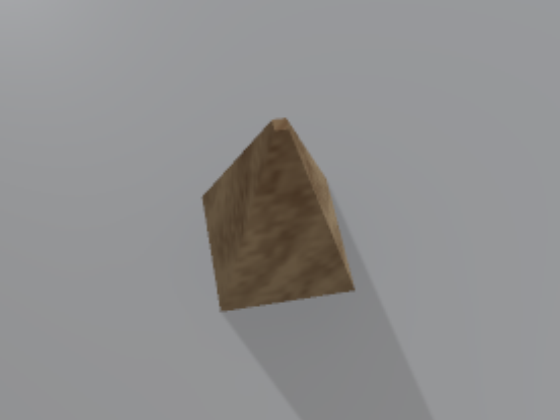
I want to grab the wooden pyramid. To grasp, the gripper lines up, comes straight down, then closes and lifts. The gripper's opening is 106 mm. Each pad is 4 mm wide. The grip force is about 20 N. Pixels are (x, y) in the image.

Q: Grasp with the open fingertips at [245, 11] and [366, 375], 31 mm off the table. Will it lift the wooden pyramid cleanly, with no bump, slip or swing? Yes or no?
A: Yes
